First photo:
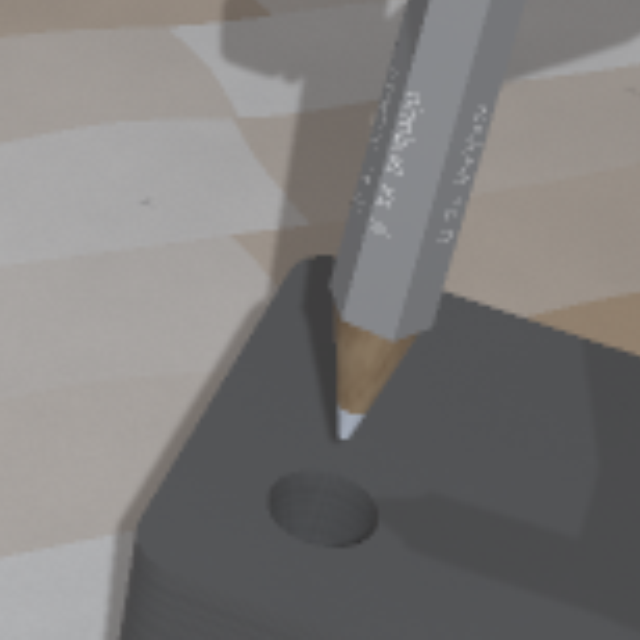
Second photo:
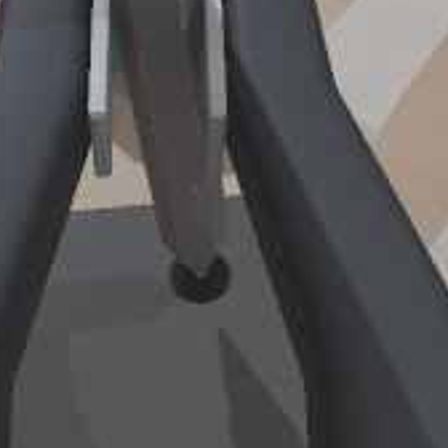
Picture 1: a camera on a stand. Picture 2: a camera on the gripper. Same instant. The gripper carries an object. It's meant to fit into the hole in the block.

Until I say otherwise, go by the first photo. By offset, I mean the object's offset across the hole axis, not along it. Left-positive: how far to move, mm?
1 mm
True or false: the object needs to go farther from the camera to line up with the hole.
False
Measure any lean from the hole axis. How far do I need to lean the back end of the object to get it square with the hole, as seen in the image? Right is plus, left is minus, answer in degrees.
-5°
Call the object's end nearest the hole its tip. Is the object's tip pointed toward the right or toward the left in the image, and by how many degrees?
Toward the left, 5°
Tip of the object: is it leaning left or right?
Left.
